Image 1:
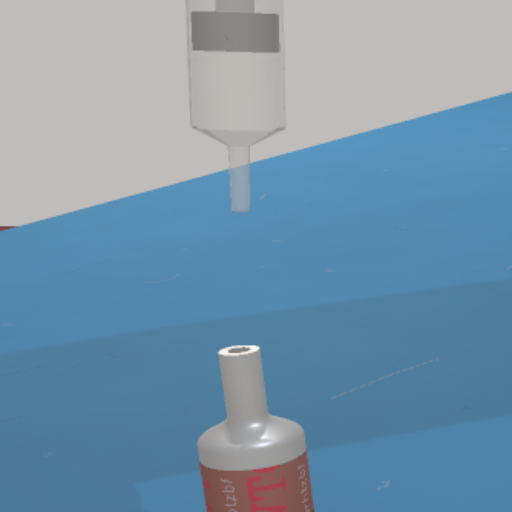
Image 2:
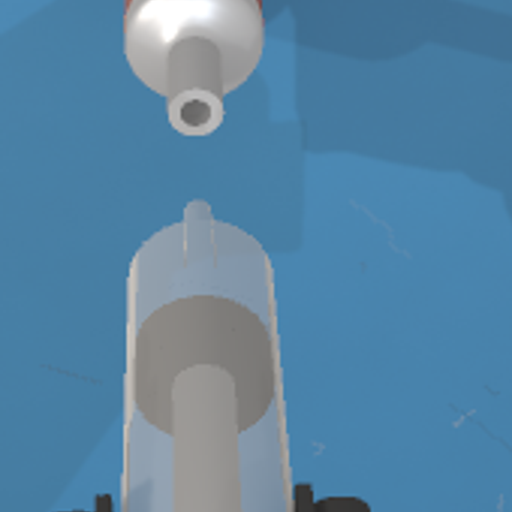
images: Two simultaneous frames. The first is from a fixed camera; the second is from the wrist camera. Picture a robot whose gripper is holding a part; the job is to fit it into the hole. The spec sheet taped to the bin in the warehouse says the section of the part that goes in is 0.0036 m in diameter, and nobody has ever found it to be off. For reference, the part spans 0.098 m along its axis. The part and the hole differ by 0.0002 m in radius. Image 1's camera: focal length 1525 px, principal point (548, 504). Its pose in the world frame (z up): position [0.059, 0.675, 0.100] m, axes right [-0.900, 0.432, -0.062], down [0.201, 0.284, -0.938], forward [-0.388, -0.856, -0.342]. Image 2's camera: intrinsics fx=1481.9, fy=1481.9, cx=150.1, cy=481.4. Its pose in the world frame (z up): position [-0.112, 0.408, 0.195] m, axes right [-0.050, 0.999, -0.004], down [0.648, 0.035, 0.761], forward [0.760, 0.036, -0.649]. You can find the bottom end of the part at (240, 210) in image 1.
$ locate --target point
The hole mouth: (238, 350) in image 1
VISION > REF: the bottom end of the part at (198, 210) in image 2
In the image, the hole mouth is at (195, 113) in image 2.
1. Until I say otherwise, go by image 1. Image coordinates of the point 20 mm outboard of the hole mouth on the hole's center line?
(223, 234)

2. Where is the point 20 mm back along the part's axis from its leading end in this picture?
(237, 87)

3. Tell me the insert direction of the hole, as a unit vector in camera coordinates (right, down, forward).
[0.06, 0.94, 0.34]

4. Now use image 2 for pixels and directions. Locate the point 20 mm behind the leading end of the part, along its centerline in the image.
(201, 316)

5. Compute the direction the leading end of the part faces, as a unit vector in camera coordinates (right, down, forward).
[0.01, -0.69, 0.73]

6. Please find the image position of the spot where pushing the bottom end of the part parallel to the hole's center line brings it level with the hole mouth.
(195, 89)

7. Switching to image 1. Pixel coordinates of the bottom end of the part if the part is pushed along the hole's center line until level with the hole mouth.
(258, 346)

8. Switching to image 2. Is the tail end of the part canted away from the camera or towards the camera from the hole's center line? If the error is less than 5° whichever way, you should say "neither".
towards

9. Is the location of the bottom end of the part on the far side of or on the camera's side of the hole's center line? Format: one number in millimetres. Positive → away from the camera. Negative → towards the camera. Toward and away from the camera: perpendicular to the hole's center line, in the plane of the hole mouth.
-3.6

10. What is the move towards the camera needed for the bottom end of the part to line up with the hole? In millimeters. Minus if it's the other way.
-3.6

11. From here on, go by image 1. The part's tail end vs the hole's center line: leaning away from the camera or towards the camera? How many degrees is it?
2° away
